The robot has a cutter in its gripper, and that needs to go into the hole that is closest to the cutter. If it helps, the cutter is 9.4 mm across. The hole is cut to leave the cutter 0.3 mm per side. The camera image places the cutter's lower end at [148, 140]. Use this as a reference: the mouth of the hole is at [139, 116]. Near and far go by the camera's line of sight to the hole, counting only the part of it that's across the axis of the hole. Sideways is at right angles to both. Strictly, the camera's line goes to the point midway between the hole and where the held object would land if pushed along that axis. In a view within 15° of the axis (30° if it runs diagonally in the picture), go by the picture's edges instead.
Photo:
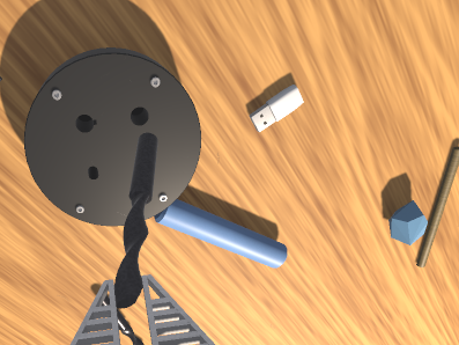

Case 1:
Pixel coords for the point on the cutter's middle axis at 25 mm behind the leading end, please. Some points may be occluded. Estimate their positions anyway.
[143, 174]

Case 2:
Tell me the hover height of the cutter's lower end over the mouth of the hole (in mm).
34.3

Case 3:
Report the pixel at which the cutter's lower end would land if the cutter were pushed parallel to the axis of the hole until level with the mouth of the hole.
[140, 120]

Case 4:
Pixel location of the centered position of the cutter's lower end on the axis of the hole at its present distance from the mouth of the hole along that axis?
[147, 135]

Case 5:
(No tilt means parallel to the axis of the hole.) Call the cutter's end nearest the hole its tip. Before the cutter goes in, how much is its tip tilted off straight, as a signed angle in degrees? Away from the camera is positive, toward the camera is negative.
-11°

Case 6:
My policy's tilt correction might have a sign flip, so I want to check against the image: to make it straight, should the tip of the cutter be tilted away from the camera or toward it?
The tip should be tilted away from the camera.

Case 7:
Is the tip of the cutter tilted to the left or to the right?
The tip is tilted to the right.

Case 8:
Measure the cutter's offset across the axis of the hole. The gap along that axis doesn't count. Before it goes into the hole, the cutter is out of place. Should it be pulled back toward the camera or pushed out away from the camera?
Pulled back
